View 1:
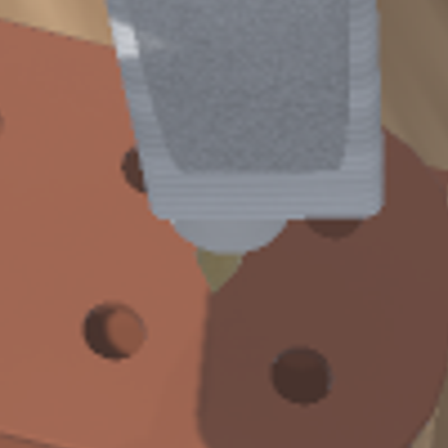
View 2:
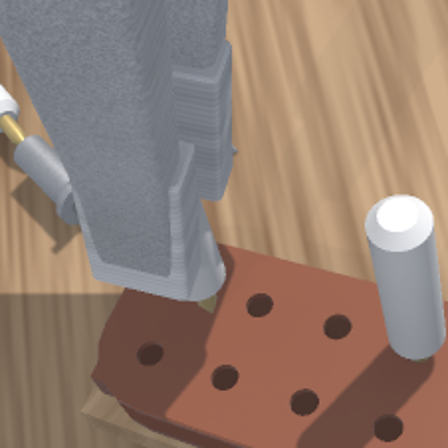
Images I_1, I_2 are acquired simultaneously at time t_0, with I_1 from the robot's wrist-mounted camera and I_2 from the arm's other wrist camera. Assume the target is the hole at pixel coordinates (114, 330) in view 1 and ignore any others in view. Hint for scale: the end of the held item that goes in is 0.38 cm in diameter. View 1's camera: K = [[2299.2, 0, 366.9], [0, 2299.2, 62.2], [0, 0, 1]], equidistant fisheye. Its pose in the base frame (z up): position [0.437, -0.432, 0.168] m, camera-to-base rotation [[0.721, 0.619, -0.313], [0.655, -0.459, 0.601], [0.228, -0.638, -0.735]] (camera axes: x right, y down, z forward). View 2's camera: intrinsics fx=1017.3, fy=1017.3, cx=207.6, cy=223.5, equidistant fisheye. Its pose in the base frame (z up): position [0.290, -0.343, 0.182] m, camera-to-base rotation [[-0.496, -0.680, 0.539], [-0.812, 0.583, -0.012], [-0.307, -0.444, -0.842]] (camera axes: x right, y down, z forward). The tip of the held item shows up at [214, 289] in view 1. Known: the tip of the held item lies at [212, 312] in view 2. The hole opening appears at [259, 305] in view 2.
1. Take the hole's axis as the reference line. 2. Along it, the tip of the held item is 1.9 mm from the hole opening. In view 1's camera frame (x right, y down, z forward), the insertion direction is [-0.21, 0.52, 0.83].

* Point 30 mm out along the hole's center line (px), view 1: [162, 151]
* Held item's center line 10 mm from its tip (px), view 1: [223, 227]
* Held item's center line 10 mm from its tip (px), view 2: [202, 287]
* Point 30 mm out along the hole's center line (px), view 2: [221, 213]
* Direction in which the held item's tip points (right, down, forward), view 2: [0.18, 0.51, 0.84]
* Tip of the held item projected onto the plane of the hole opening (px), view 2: [214, 317]
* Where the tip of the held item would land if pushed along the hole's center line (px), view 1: [210, 299]
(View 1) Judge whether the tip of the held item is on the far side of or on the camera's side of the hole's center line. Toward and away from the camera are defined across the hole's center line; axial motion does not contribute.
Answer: Far side
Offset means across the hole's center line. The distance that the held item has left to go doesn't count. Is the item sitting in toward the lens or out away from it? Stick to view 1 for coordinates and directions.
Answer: out
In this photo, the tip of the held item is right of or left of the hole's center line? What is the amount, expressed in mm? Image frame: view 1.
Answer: 6.9 mm right
